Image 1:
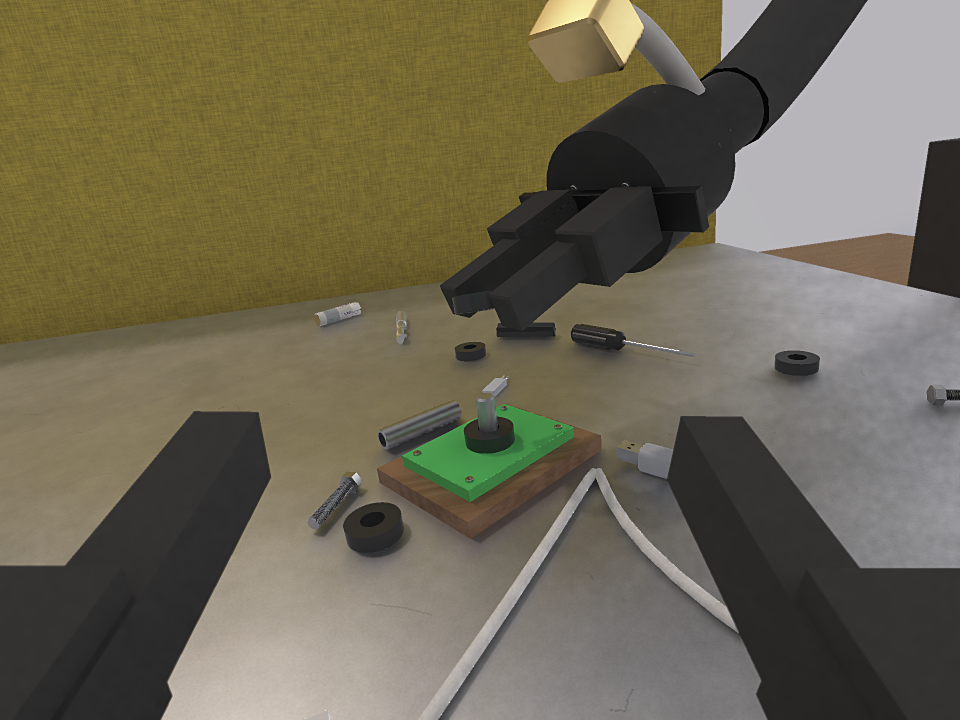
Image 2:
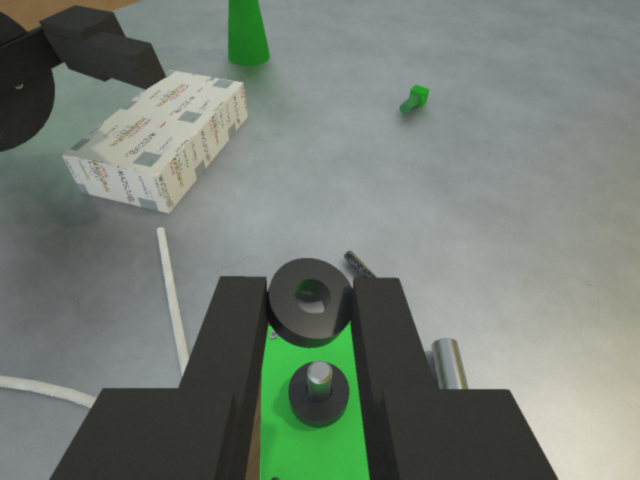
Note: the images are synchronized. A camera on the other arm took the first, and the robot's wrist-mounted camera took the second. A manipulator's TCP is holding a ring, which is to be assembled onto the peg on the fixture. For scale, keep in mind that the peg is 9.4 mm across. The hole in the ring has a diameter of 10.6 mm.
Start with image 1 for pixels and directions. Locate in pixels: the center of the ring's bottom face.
[482, 310]

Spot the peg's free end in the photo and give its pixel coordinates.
[484, 395]

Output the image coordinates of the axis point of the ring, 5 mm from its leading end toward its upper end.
[480, 299]

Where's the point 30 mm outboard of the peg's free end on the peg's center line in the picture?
[477, 336]

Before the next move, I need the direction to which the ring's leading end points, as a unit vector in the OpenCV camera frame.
[0.15, 0.99, 0.08]

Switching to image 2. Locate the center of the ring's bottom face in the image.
[306, 307]

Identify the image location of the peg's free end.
[320, 370]

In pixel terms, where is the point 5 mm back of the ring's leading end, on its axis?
[310, 300]

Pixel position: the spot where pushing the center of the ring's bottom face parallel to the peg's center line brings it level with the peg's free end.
[306, 372]

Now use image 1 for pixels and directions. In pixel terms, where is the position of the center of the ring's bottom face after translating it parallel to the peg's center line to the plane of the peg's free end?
[492, 397]

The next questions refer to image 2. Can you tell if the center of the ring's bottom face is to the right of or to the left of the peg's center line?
Left

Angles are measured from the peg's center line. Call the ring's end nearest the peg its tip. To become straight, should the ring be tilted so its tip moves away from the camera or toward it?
It should be tilted so its tip moves toward the camera.

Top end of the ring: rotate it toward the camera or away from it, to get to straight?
Away

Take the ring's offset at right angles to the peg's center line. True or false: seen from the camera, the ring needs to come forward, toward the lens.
False

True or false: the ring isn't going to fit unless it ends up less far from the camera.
False

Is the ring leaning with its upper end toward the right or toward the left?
Its upper end is leaning toward the right.

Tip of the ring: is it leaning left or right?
Left.

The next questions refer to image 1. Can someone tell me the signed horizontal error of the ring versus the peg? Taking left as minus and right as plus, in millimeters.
+3.6 mm

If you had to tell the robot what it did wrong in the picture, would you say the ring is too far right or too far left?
I'd say it's too far right.

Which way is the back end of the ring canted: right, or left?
It's canted left.
